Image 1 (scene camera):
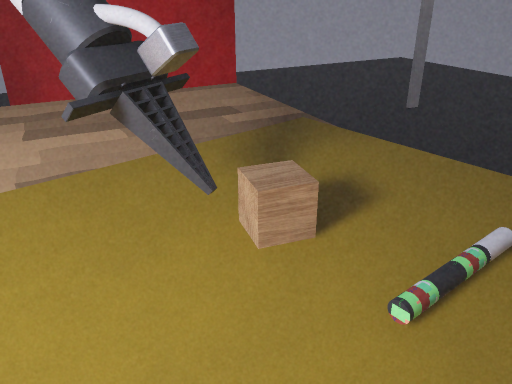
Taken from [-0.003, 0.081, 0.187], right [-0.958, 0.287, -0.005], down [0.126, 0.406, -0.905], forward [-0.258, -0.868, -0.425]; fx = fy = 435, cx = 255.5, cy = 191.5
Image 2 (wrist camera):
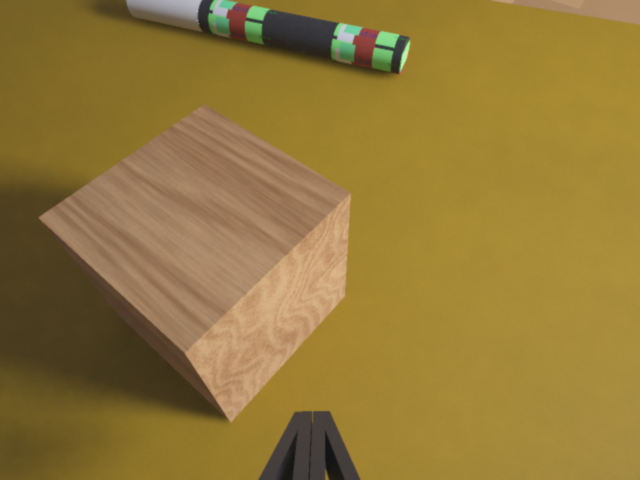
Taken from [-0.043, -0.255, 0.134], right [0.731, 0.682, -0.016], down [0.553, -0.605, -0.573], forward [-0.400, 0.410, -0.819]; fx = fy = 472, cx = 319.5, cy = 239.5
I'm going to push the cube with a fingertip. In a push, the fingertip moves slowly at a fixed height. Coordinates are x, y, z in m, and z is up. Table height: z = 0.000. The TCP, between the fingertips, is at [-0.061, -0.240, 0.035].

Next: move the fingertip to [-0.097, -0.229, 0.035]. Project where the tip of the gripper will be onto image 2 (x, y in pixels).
[233, 285]

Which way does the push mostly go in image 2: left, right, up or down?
up

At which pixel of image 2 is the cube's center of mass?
[217, 263]

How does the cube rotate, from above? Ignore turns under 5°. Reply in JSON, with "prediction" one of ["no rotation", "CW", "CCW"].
{"prediction": "no rotation"}

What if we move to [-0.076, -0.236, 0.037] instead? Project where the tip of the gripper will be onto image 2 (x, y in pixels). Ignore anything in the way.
[274, 360]

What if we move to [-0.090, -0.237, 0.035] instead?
[226, 326]

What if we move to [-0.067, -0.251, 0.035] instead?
[253, 449]
